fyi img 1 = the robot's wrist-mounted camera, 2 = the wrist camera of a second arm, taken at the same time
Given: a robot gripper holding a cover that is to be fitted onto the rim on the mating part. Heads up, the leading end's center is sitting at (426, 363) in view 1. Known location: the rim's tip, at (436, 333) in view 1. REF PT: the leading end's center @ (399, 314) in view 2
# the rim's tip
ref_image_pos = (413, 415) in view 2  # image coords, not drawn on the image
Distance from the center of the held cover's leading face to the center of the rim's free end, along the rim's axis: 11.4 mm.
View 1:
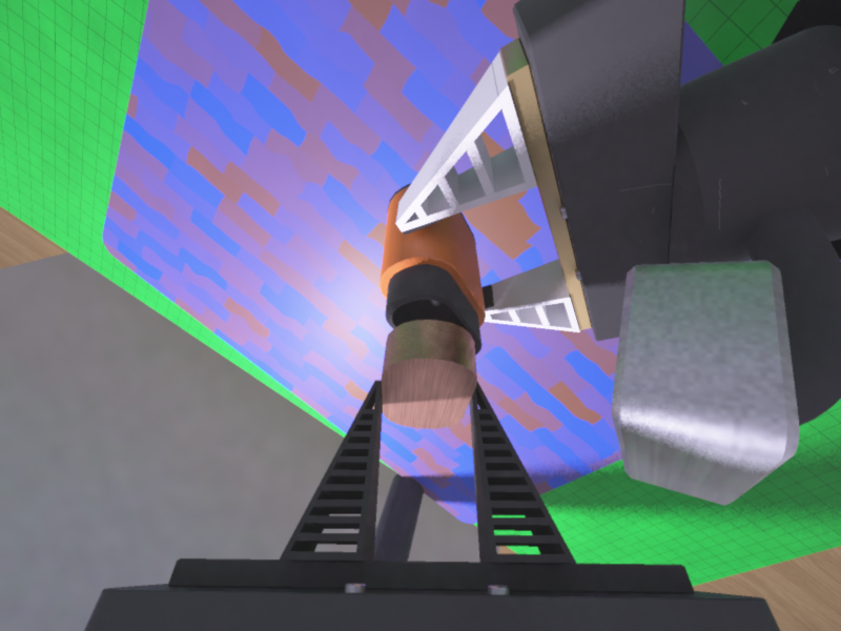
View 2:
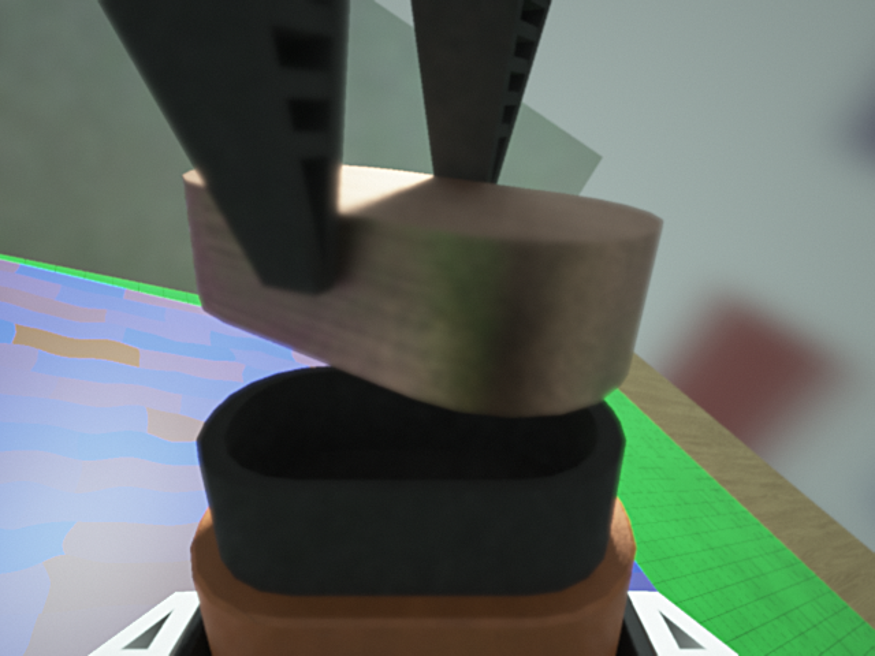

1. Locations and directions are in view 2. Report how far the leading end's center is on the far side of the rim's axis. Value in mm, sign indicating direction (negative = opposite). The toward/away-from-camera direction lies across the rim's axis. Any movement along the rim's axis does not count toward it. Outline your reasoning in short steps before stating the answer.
View 2: leading end at (399, 314), rim at (413, 415)
View 1: leading end at (426, 363), rim at (436, 333)
Let g be the gap along the axis, d the offset away from view 2's camera, and s the offset to the right in view 2
s ≈ -1.3 mm
In view 2 it looks 12.5 mm out along the axis: 0.84 g + 0.54 d + 0.01 s = 12.5
In view 1 it looks -4.0 mm across the axis (right is positive): -0.87 d - 0.5 s = -4.0
Solving: g = 11.5 mm, d = 5.3 mm
Answer: +5.3
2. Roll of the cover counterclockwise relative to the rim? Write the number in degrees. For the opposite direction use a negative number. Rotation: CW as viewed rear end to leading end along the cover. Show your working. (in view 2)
Across its leading end, its midline runs from (253, 269) to (623, 382)
Matched to the rim, that would run from (177, 301) to (618, 326)
So it's rolled about 33° clockwise
Answer: -33
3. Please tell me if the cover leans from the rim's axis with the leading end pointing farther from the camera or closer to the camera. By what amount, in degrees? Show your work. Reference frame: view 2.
If it were straight, the cover would be seen about 69° from end-on
It's seen about 69° from end-on
Its rear end leans 69 - 69 = 0°
Answer: 0 deg
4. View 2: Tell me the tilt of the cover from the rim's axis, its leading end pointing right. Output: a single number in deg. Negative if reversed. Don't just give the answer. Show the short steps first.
Leading end at (399, 314)
10 mm back along its center line: (402, 234)
If it were straight, that would be at (397, 234)
The difference has a component of 5.3 px right
At about 8.59 px/mm, that's 5.3 / 8.59 = 0.6 mm
Its rear end leans asin(0.6 / 10) = 3° that way, so its leading end points left
Answer: -3
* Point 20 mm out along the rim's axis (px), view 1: (437, 379)
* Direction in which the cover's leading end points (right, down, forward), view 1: [0.04, -0.76, 0.64]
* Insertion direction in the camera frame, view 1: [0.01, -0.80, 0.61]
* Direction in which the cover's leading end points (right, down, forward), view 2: [-0.06, 0.92, 0.38]
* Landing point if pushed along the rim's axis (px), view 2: (402, 393)
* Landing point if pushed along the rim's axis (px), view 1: (426, 339)
